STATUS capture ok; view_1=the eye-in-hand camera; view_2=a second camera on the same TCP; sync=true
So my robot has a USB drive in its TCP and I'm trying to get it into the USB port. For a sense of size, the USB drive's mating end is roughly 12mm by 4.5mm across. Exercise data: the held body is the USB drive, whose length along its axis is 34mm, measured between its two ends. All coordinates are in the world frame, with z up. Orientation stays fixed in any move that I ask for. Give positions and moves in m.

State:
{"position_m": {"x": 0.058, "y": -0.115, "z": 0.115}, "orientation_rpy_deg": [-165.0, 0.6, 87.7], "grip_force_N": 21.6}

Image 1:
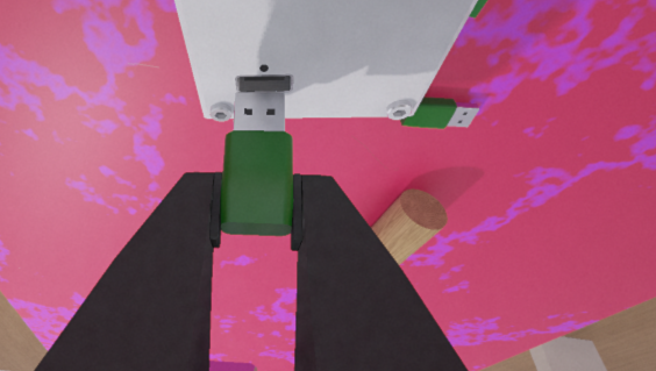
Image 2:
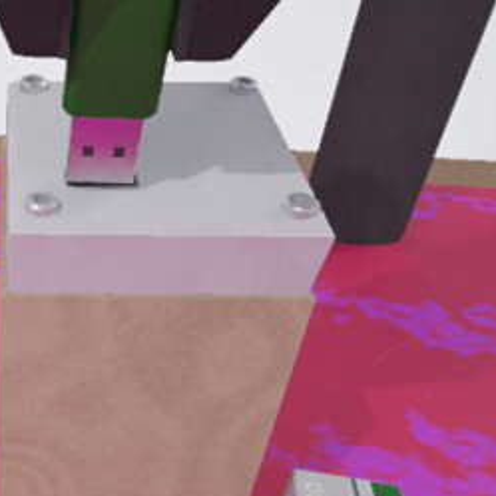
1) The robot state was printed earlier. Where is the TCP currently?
{"x": 0.058, "y": -0.115, "z": 0.115}
